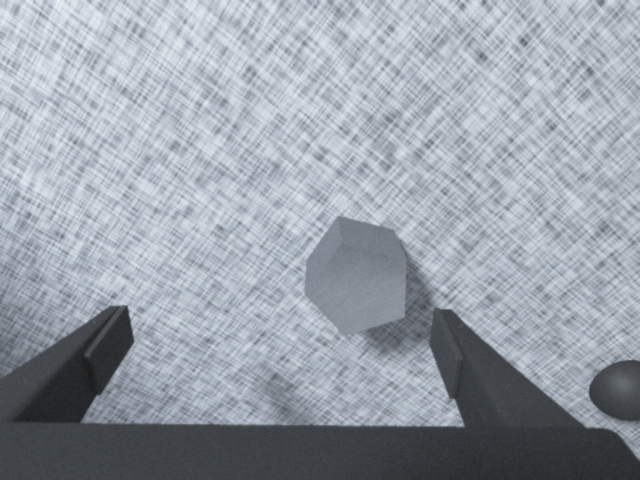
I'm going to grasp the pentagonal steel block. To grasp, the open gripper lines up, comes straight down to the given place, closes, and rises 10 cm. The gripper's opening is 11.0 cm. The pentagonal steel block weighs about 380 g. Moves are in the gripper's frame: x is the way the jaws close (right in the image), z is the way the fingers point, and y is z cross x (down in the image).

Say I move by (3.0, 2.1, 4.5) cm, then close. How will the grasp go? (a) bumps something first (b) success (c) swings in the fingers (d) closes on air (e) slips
b

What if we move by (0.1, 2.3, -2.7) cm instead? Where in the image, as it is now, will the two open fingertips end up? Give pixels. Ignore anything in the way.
(115, 427) and (446, 430)

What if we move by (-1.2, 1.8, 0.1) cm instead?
(109, 359) and (395, 362)

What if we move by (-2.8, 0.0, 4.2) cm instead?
(106, 269) and (347, 271)

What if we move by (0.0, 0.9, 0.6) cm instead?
(141, 333) and (424, 336)

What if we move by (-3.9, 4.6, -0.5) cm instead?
(47, 425) and (323, 427)

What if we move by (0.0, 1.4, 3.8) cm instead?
(169, 300) and (408, 303)

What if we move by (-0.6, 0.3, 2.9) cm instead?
(145, 289) and (400, 292)
